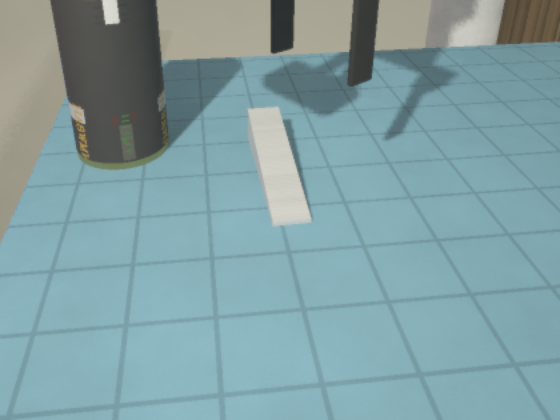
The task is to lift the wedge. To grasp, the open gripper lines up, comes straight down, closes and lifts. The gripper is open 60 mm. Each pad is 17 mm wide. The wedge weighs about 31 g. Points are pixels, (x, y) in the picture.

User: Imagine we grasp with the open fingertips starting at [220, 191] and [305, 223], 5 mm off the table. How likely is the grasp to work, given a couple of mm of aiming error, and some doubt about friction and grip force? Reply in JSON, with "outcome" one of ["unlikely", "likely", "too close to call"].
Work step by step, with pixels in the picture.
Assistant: Way in: clear.
The fingers overlap it by 2 mm from their tips.
They meet a corner or a slope.
That's too steep for friction to hold.
Answer: {"outcome": "unlikely"}
